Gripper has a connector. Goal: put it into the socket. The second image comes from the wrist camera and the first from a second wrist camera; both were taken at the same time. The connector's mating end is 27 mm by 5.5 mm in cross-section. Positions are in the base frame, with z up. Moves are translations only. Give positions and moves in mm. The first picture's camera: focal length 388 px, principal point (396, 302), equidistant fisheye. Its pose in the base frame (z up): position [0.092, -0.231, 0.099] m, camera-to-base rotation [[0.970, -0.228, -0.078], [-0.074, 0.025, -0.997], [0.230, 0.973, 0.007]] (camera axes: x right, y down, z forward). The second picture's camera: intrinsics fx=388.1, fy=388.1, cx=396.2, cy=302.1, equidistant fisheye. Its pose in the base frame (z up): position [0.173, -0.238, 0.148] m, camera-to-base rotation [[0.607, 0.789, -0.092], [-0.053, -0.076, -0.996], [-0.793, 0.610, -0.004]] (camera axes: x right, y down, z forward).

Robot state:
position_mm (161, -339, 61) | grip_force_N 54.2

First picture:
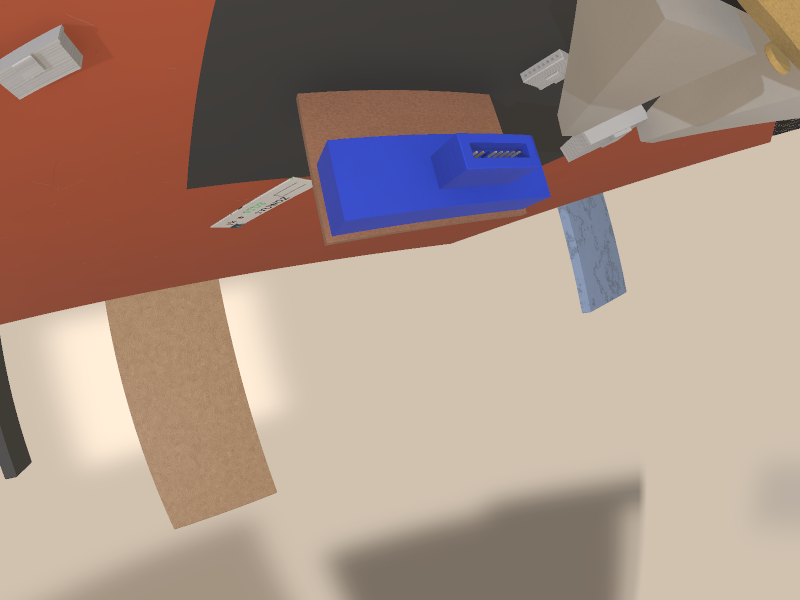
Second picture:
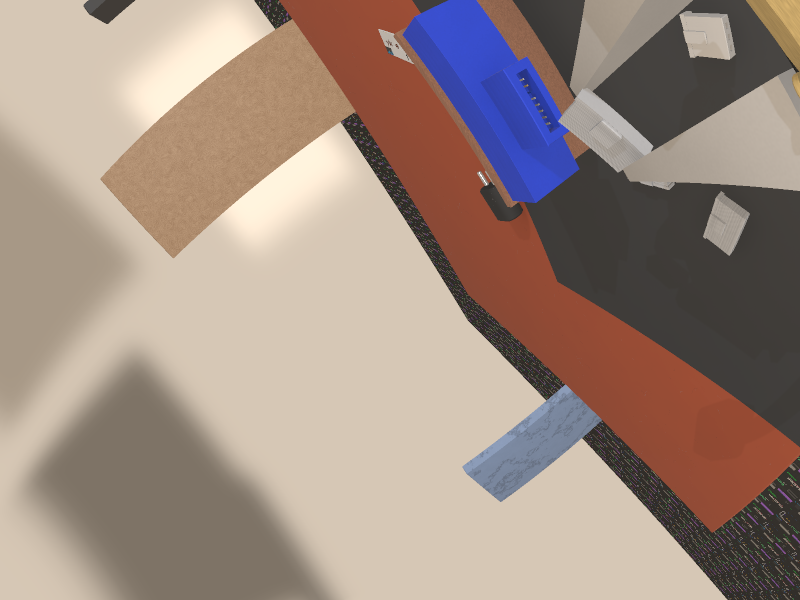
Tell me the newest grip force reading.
54.2 N
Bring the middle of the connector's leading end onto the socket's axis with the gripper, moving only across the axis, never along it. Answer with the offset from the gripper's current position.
(-16, 8, -8)
